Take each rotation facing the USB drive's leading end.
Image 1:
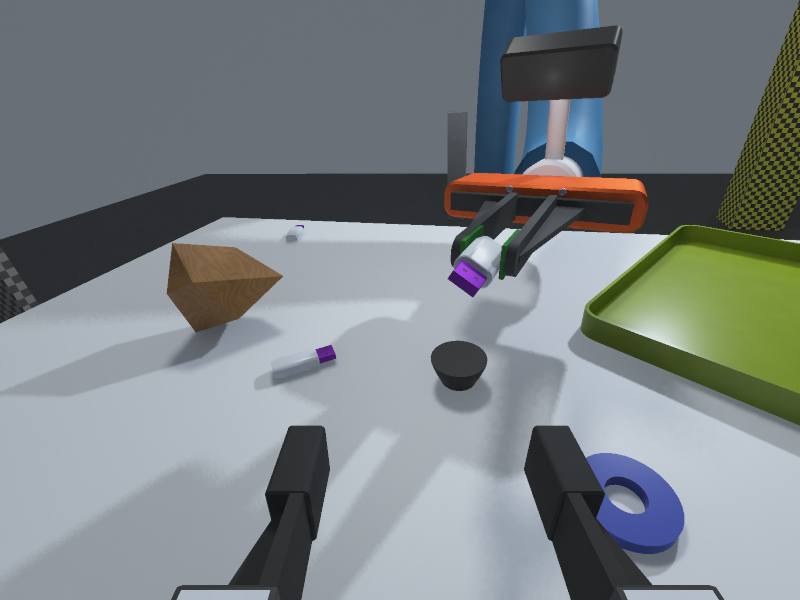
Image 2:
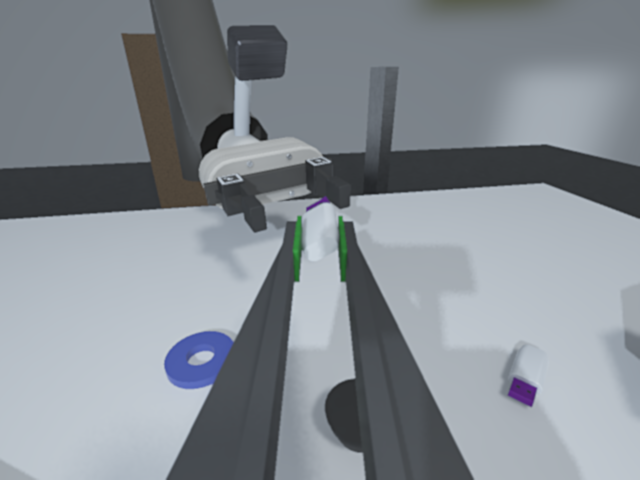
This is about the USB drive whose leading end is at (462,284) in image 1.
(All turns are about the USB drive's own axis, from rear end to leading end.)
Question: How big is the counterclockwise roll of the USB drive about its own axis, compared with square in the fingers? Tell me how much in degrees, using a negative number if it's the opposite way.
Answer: -30

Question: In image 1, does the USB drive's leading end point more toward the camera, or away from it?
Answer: Toward
